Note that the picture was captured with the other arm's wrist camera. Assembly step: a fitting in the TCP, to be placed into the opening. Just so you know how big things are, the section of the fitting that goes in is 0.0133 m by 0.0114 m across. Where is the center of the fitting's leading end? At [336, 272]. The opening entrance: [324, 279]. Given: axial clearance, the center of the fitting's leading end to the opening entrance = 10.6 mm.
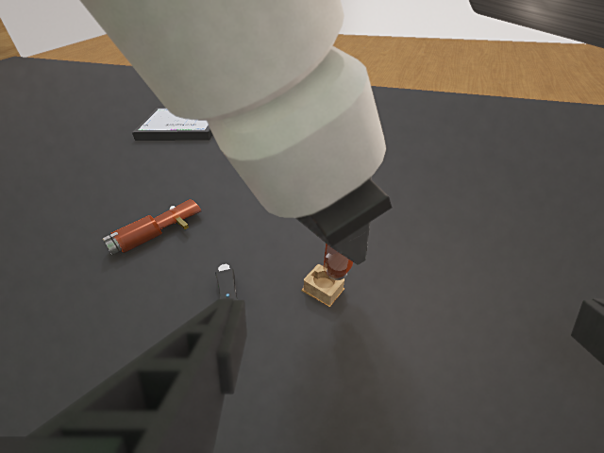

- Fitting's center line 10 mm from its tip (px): [338, 261]
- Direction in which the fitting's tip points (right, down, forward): [-0.02, 0.68, 0.73]
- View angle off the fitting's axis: 36 degrees
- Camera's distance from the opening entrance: 20.1 cm
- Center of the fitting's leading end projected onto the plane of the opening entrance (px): [335, 284]
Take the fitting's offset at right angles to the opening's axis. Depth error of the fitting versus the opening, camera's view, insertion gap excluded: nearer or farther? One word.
nearer
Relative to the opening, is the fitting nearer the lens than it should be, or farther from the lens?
Nearer
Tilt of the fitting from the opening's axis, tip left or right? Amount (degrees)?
1 degree left
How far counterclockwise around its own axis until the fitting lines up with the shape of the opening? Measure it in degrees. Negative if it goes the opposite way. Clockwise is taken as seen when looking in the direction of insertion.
1
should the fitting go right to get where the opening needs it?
no
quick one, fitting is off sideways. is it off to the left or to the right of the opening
to the right
